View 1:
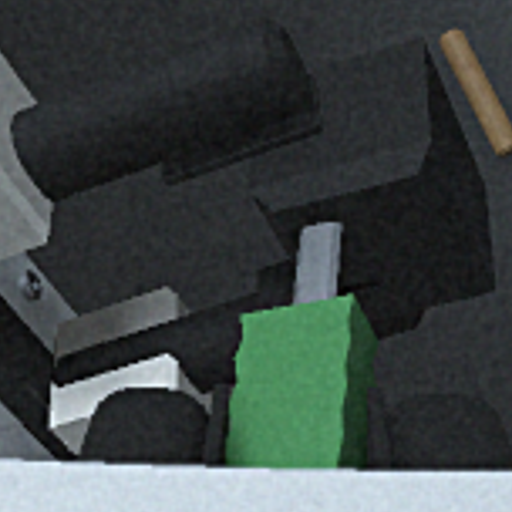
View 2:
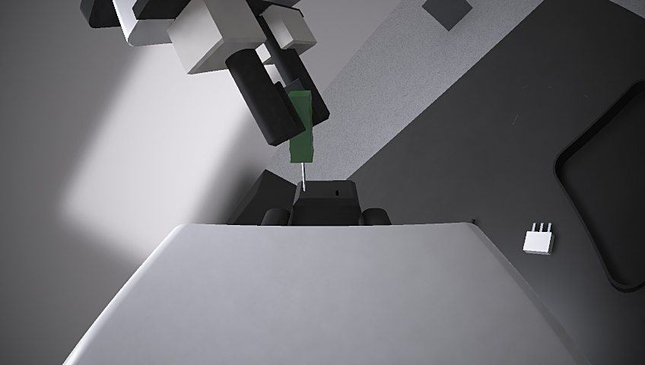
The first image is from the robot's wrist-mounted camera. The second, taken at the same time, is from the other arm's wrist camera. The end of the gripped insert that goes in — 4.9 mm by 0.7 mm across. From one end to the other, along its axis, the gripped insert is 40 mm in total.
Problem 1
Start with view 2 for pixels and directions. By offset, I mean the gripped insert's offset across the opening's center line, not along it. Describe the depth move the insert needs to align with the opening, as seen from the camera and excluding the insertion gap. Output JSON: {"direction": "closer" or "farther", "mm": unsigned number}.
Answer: {"direction": "closer", "mm": 0.6}
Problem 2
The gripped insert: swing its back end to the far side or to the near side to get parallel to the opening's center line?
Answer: Far side
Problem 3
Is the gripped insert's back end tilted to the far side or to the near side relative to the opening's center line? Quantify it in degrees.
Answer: 3° to the near side
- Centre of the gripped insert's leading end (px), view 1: (320, 226)
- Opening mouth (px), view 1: (359, 287)
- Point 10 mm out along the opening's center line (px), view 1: (359, 353)
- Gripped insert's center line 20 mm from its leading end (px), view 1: (306, 371)
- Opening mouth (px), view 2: (337, 192)
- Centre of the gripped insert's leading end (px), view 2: (304, 188)
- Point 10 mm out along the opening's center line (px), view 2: (337, 170)
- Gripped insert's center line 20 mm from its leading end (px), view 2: (301, 143)
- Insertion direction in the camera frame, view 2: [0.01, 0.91, 0.42]
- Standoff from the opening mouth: 1.8 mm
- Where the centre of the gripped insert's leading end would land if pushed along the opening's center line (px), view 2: (304, 192)
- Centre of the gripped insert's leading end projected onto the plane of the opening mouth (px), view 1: (320, 214)
